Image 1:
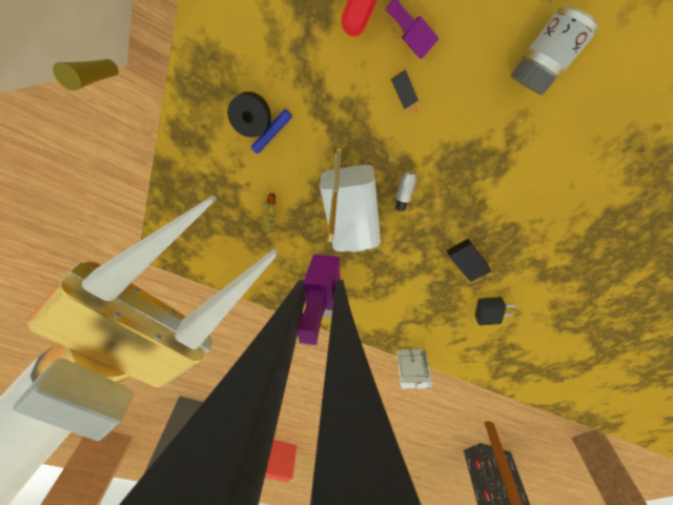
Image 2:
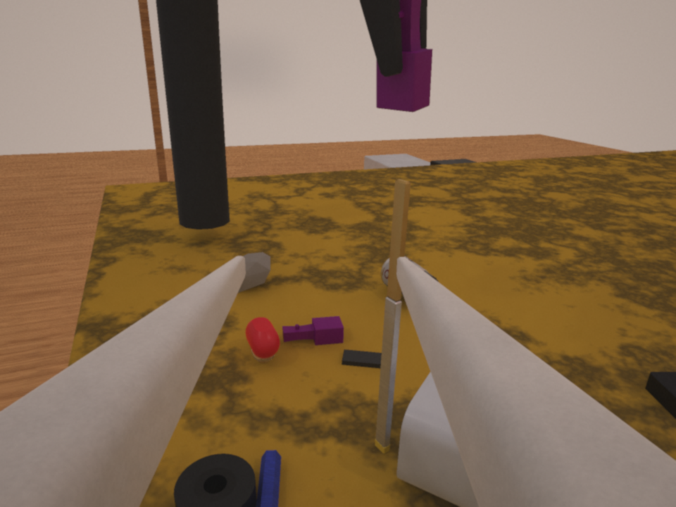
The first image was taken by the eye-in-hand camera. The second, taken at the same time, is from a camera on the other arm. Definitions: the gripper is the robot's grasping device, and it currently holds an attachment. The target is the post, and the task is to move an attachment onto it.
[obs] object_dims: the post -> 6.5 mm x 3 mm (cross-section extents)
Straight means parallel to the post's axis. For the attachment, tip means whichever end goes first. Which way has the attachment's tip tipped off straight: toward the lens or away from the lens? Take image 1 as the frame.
Toward the lens, by 2°.

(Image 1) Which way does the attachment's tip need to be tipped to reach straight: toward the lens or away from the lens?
Away from the lens, by 2°.

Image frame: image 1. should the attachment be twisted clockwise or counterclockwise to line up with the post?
clockwise

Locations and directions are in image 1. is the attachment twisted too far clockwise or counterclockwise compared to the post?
counterclockwise

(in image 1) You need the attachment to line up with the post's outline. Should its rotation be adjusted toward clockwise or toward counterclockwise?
It should be adjusted toward clockwise.

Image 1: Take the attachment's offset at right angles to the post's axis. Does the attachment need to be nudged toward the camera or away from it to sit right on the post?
Away from it

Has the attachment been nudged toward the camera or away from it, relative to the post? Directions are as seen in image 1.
Toward it

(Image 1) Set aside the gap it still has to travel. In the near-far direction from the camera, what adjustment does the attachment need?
Move it farther from the camera.

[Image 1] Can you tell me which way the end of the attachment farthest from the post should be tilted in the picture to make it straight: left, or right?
Right

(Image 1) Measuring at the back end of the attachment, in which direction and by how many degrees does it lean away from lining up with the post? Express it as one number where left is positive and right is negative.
+7°
